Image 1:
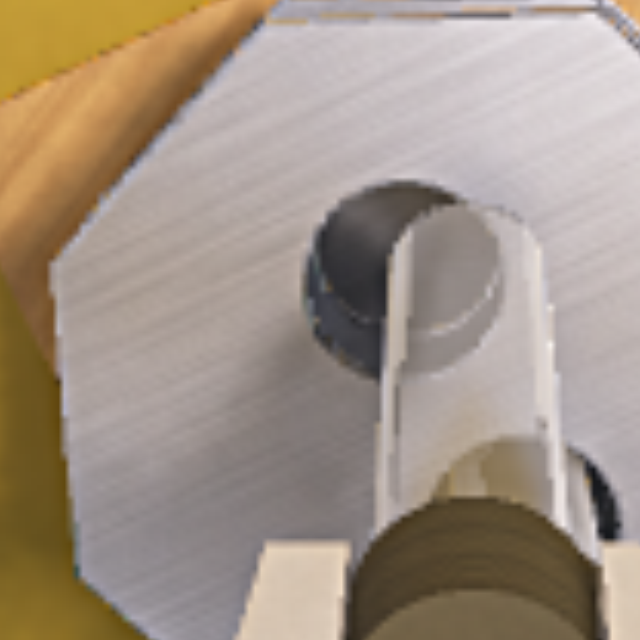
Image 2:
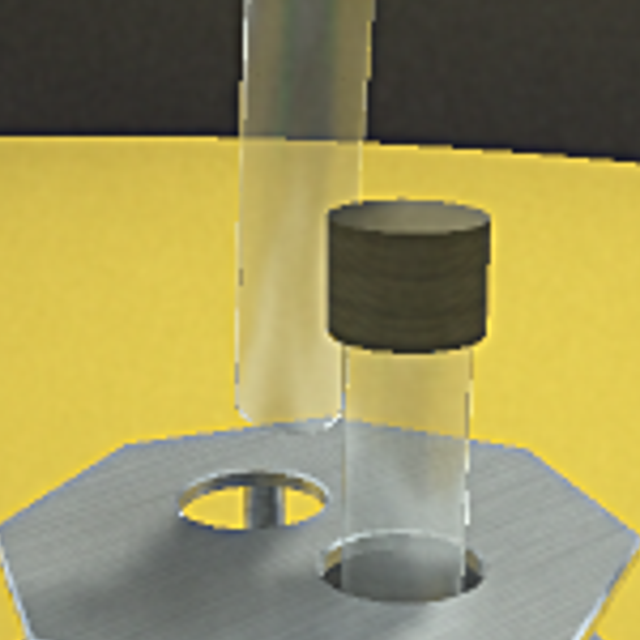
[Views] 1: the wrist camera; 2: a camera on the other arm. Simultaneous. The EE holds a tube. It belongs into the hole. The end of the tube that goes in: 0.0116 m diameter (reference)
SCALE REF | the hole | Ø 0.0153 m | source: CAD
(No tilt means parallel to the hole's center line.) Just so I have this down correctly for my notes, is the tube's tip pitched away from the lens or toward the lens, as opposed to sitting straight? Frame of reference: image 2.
Away
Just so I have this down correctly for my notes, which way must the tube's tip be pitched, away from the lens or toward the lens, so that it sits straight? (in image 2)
Toward
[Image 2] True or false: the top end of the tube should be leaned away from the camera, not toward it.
True
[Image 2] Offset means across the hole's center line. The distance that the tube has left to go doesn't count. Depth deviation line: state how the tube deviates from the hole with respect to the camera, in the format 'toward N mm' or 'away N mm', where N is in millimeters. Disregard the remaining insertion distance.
away 3.8 mm
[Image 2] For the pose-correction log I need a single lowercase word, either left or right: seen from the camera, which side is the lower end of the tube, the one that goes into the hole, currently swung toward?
left
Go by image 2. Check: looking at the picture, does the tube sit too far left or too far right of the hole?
Too far right
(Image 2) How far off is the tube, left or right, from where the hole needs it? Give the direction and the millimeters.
4.0 mm right
